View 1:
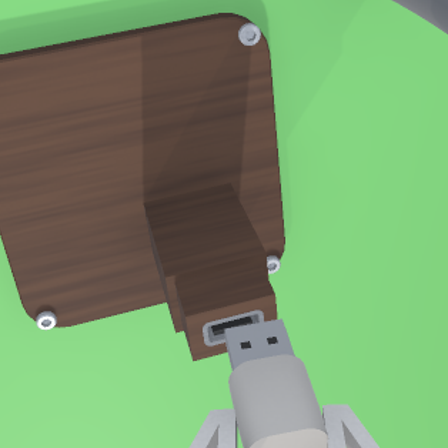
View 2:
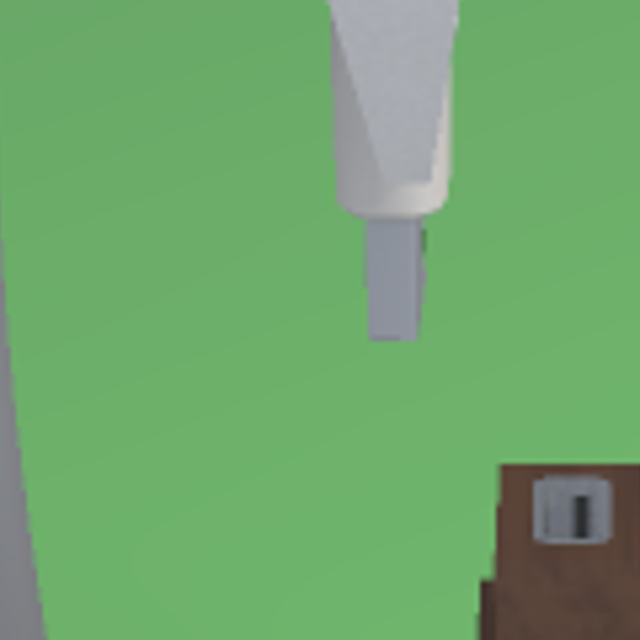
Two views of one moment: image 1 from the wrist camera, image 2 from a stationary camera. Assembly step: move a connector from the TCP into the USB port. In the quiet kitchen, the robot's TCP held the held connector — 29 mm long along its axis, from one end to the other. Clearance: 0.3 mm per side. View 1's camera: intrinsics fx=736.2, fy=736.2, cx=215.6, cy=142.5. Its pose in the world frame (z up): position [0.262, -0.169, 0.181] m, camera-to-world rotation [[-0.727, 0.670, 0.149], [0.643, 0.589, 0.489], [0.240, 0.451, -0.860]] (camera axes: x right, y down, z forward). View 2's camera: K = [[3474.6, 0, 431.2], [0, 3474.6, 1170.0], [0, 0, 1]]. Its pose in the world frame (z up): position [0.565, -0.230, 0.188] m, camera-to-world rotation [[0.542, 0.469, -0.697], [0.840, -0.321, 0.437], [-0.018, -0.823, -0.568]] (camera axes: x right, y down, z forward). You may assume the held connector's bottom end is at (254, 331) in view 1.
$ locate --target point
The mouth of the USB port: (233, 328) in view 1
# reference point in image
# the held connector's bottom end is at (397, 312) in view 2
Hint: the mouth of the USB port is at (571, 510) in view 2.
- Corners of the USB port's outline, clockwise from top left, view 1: (206, 326), (258, 313), (260, 329), (209, 342)
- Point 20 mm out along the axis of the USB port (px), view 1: (258, 390)
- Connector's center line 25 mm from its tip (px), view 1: (282, 431)
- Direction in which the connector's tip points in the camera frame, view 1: [-0.15, -0.47, 0.87]
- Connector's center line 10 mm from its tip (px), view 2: (394, 209)
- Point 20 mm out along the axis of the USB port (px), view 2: (572, 305)
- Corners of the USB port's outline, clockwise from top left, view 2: (545, 483), (598, 483), (598, 537), (544, 537)
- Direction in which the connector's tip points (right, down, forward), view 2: [0.02, 0.77, 0.64]
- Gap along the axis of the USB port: 19.1 mm
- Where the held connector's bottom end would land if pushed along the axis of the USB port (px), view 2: (402, 507)
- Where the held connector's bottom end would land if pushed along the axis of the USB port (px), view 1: (229, 274)
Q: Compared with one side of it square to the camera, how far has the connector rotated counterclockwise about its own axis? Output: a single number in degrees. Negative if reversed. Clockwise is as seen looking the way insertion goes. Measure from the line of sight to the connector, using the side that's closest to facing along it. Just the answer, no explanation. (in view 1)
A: -8
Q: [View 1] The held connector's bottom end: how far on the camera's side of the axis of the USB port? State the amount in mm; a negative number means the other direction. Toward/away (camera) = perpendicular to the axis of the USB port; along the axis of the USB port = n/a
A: +15.6
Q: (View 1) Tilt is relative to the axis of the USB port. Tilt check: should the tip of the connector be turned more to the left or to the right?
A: left
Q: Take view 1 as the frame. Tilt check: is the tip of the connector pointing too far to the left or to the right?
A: right
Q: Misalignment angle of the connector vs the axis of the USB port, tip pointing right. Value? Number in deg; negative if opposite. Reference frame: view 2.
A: 0
